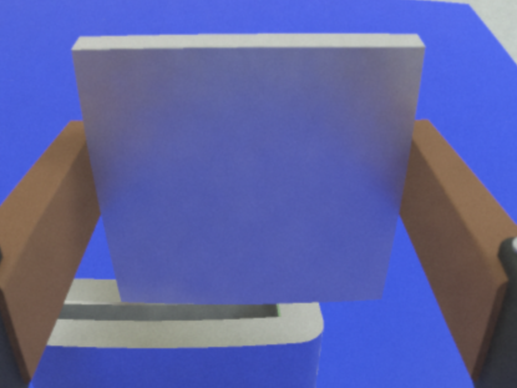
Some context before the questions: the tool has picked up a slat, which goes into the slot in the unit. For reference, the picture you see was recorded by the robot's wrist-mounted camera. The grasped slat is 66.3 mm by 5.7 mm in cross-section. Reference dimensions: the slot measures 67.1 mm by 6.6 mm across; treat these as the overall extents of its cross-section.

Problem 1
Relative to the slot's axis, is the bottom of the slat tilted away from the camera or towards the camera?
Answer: away

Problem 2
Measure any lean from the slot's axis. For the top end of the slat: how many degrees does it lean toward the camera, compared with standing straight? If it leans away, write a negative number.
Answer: +7°

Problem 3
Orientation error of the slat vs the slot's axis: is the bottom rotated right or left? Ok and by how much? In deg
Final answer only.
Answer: right, 2°

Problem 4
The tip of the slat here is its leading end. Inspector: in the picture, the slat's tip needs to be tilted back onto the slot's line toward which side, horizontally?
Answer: Left

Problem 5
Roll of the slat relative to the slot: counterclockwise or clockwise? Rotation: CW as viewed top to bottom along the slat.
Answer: clockwise

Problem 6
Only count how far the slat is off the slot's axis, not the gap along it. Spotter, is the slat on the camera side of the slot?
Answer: Yes

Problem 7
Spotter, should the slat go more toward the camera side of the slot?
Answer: No
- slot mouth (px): [157, 311]
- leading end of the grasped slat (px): [251, 296]
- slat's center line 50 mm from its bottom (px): [249, 131]
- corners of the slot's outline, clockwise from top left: [43, 301], [276, 299], [278, 315], [39, 316]
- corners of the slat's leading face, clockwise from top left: [124, 286], [377, 283], [381, 299], [121, 302]
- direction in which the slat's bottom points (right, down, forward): [0.00, 0.88, 0.47]
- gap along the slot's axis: 13 mm
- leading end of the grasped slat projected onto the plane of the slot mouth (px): [250, 330]
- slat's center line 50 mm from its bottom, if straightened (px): [254, 118]
